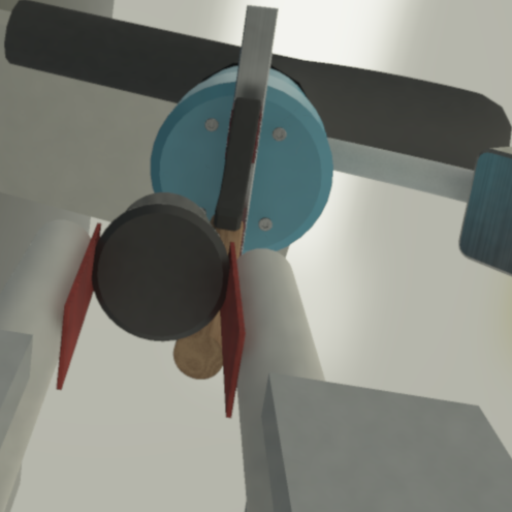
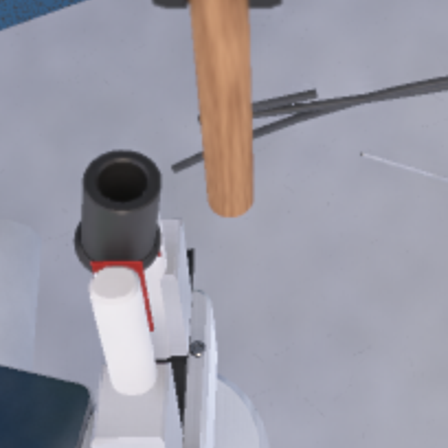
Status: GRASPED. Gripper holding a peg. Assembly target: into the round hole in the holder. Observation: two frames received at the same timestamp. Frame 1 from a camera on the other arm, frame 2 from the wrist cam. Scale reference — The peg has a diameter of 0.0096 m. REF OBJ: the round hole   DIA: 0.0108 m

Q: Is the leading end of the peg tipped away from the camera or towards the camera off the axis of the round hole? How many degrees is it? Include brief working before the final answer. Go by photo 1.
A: Leading end at (198, 356)
50 mm back along its center line: (218, 261)
If it were straight, that would be at (194, 286)
The difference has a component of 26.3 px towards the camera
At about 3.89 px/mm, that's 26.3 / 3.89 = 6.8 mm
Its tail end leans asin(6.8 / 50) = 8° that way, so its leading end points away from the camera
Answer: 8 deg away

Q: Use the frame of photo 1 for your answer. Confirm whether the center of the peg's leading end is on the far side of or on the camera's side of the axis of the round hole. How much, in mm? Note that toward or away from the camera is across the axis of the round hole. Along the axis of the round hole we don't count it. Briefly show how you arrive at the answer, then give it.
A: Photo 1: leading end at (198, 356), round hole at (164, 240)
Photo 2: leading end at (230, 196), round hole at (122, 179)
Let g be the gap along the axis, d the offset away from photo 1's camera, and s the offset to the right in photo 1
s ≈ 6.4 mm
In photo 1 it looks -20.4 mm out along the axis: 0.2 g - 0.97 d + 0.12 s = -20.4
In photo 2 it looks -2.5 mm out along the axis: 0.61 g - 0.14 d - 0.78 s = -2.5
Solving: g = 9.5 mm, d = 23.8 mm
Answer: 23.8 mm to the far side

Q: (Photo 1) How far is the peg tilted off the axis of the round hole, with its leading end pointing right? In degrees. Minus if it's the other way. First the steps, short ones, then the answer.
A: Leading end at (198, 356)
50 mm back along its center line: (218, 261)
If it were straight, that would be at (194, 286)
The difference has a component of 23.5 px right
At about 3.98 px/mm, that's 23.5 / 3.98 = 5.9 mm
Its tail end leans asin(5.9 / 50) = 7° that way, so its leading end points left
Answer: -7

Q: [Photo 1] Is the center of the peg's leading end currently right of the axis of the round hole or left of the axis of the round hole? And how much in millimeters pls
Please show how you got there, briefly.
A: Leading end at (198, 356), round hole at (164, 240)
Gap along the axis ≈ 9.4 mm
Pushed straight in, it lands at (199, 375)
Its miss has a component of 36.8 px right
Scale that way ≈ 5.73 px/mm
Offset = 36.8 / 5.73 = 6.4 mm
Answer: 6.4 mm right
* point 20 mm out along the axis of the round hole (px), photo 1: (166, 220)
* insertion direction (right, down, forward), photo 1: [-0.10, 0.07, -0.99]
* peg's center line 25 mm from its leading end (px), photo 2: (226, 125)
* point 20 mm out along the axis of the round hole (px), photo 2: (127, 118)
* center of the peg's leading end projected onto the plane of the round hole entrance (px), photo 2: (225, 223)

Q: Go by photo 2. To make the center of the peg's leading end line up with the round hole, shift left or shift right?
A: left

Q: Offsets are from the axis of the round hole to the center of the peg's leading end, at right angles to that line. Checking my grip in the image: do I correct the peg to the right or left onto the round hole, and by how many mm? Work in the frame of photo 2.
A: Left, 23.2 mm

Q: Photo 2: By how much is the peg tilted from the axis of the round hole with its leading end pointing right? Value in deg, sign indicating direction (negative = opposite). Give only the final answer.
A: 8

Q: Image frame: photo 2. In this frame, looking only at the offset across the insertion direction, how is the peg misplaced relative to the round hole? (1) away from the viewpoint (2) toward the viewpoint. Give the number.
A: 2

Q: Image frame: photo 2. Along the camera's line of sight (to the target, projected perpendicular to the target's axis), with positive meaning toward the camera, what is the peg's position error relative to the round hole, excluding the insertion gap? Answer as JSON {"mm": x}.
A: {"mm": 8.4}
